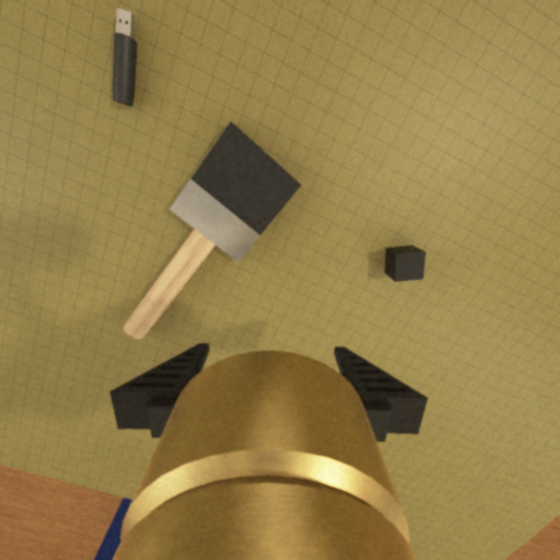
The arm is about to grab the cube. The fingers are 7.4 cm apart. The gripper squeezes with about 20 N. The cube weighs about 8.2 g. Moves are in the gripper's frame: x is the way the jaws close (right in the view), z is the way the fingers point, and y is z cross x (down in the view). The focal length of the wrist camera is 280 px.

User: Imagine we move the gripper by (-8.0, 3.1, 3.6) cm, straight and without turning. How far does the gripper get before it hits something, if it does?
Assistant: All the way
